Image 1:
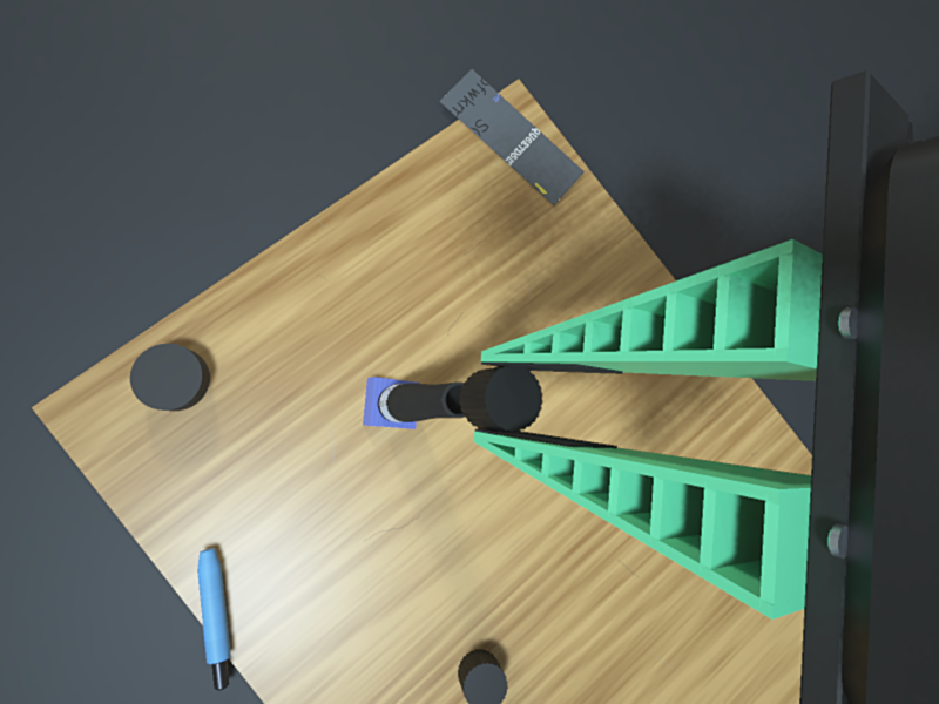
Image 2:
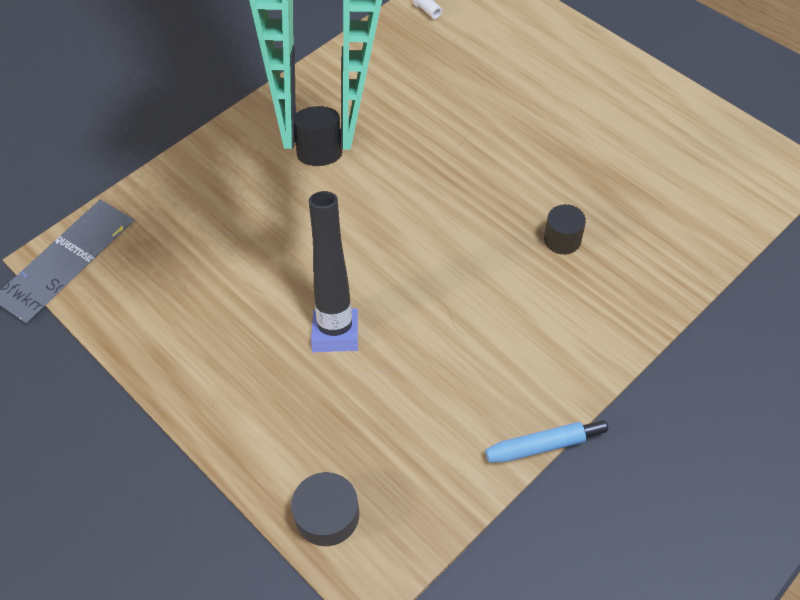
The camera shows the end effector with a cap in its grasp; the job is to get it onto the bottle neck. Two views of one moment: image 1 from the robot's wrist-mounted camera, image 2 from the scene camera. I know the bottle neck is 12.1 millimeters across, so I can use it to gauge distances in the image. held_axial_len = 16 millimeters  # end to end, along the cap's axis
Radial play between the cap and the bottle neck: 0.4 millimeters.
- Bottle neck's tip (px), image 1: (459, 400)
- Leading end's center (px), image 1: (487, 399)
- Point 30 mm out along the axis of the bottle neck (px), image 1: (501, 397)
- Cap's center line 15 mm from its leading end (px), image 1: (512, 398)
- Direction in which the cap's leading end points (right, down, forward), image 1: [-0.43, 0.10, 0.90]
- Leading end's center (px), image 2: (319, 153)
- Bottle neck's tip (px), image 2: (323, 199)
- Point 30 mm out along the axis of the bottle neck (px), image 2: (317, 136)
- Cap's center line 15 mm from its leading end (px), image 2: (316, 120)
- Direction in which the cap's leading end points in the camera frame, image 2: [0.03, 0.76, 0.65]
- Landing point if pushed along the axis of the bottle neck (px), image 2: (324, 199)
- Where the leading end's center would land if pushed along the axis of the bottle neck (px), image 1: (457, 401)
